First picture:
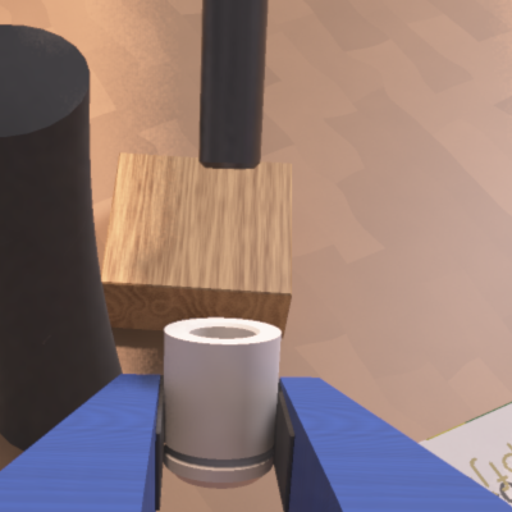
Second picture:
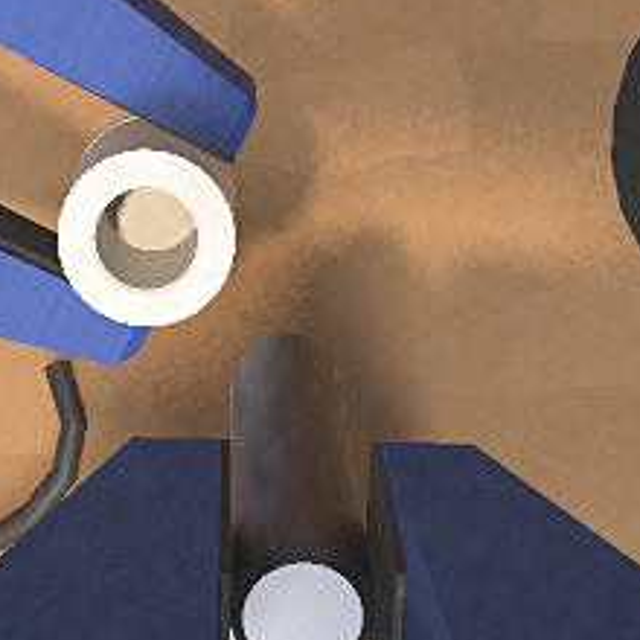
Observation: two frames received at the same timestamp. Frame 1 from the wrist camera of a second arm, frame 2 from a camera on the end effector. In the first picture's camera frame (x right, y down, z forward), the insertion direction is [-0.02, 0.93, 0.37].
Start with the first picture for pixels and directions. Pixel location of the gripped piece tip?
(229, 168)

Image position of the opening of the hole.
(222, 330)

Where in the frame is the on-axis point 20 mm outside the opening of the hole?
(227, 197)

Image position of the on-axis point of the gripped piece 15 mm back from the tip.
(232, 67)

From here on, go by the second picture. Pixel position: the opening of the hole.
(146, 239)

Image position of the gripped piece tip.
(284, 383)

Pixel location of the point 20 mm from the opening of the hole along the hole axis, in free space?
(137, 291)

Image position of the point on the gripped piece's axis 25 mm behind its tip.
(291, 476)

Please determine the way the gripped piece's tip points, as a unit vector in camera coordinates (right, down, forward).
[0.03, -0.43, 0.90]

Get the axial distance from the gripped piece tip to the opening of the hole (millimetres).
23.5

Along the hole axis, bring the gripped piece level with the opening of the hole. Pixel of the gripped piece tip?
(279, 314)

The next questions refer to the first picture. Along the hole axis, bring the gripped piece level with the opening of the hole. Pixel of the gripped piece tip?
(224, 310)

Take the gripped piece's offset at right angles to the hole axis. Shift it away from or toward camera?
Toward

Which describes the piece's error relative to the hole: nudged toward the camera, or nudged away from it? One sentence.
It's nudged away from the camera.
